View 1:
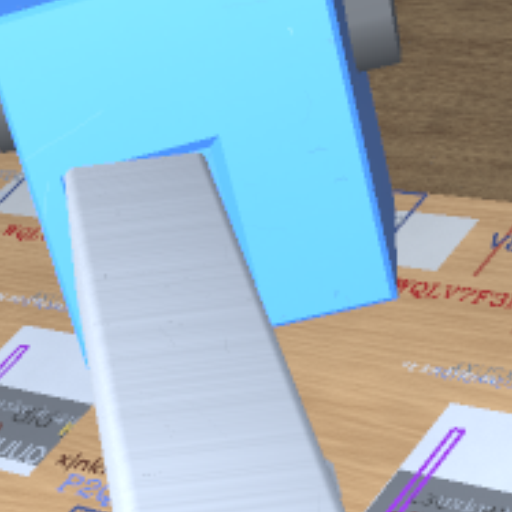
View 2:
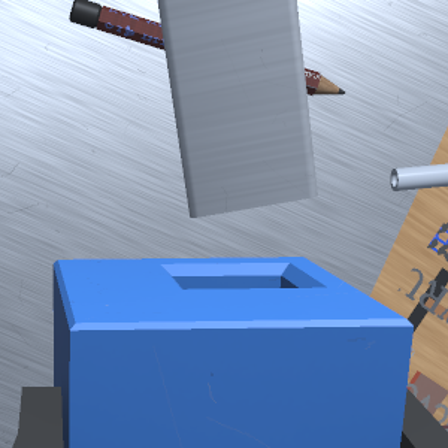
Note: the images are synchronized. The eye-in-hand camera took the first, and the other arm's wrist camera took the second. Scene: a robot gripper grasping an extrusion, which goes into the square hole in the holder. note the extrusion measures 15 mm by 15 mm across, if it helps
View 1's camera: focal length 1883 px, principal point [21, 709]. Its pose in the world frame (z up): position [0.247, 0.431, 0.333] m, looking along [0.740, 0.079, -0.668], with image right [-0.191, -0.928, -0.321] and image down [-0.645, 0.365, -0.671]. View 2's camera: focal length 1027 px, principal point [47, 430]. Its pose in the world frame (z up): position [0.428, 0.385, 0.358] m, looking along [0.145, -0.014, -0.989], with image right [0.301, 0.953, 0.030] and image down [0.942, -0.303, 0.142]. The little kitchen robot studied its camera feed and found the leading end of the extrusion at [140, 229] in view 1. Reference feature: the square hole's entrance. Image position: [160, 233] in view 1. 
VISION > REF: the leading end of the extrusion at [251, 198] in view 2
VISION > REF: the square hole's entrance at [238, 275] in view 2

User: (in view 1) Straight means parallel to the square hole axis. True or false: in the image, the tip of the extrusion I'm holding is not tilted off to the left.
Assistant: False
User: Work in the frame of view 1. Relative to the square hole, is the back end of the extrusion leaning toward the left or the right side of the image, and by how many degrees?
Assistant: Toward the right side, 9.5 degrees
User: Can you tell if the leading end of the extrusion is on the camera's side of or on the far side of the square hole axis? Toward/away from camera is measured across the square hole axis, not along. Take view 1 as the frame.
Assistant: camera's side
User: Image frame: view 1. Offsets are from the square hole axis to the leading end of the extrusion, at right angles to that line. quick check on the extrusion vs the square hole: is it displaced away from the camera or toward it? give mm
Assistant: toward the camera, 4.2 mm
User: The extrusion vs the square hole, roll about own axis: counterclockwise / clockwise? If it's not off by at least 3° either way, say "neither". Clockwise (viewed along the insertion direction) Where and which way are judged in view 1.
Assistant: clockwise
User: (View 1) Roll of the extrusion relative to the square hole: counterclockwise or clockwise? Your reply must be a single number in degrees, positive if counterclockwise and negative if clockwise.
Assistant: -11.2
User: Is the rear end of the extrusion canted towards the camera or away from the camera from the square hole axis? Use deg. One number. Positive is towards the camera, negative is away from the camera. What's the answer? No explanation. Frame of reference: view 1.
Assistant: 5.4
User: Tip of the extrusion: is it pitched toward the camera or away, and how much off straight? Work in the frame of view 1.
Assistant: Away, 5.4°
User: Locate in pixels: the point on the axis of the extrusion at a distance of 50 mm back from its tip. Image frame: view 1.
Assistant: [191, 422]
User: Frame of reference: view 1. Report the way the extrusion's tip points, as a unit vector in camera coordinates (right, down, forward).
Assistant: [-0.03, -0.54, 0.84]
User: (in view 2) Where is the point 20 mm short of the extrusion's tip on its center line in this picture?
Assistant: [229, 28]
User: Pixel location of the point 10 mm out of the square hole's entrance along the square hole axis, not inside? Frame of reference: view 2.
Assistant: [243, 197]
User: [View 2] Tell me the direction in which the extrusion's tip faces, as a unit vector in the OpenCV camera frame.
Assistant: [0.19, 0.92, 0.33]
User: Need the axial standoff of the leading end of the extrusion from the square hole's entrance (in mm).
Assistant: 10.4 mm
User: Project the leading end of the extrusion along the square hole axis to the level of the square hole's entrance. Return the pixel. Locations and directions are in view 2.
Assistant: [246, 281]
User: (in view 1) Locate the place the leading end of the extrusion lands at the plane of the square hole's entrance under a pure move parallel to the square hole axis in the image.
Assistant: [149, 193]
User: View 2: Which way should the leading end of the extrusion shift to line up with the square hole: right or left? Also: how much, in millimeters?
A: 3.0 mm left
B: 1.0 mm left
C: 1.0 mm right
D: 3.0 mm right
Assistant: B
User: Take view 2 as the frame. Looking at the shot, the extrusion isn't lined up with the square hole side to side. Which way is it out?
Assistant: Right
